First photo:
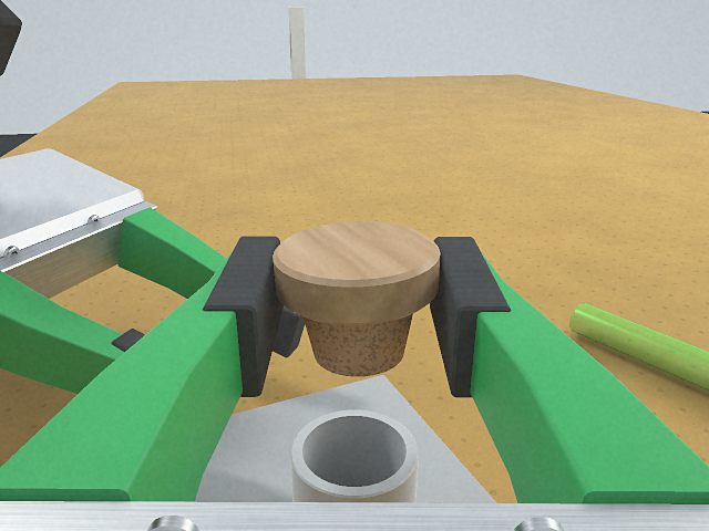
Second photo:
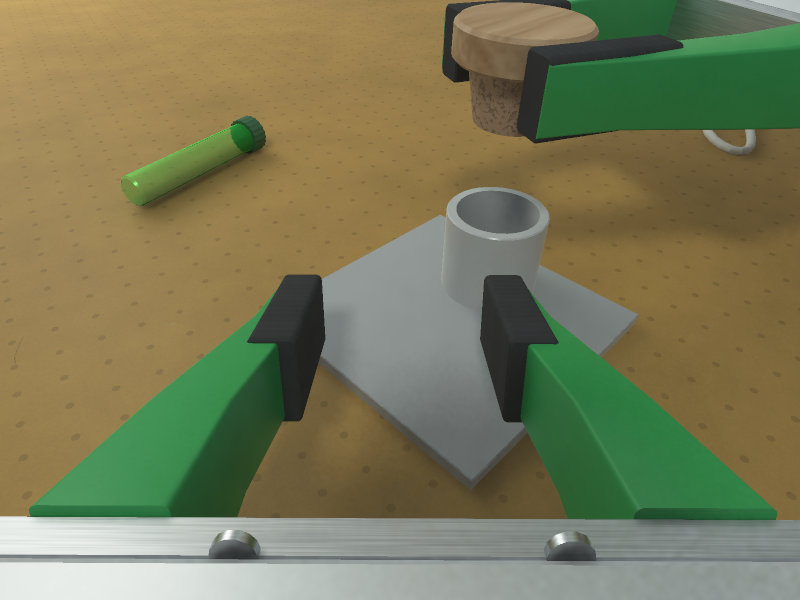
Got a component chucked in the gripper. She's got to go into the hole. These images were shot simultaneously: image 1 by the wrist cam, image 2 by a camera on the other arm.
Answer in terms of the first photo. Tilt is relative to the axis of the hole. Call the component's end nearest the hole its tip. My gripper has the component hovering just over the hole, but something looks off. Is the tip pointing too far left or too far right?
Too far right.

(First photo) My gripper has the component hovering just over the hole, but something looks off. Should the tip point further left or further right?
Further left.

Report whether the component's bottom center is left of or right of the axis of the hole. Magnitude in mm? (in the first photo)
right, 1 mm

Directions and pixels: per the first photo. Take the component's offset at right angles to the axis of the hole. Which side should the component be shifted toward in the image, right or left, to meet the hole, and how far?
Left, 1 mm
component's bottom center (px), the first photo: [359, 351]
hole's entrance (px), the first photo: [354, 448]
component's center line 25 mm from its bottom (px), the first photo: [356, 248]
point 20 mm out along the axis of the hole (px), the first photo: [354, 379]
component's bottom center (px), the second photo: [509, 120]
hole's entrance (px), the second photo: [497, 210]
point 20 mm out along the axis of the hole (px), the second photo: [507, 148]
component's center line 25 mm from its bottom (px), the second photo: [525, 20]
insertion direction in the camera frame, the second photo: [-0.01, 0.76, 0.65]
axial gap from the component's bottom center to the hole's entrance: 28 mm
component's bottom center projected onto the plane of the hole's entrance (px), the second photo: [496, 209]
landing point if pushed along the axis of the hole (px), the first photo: [358, 448]

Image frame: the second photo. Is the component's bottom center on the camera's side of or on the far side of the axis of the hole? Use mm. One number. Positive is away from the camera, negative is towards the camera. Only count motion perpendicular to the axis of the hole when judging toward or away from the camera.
1

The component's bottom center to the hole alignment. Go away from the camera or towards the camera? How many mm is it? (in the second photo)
towards, 1 mm
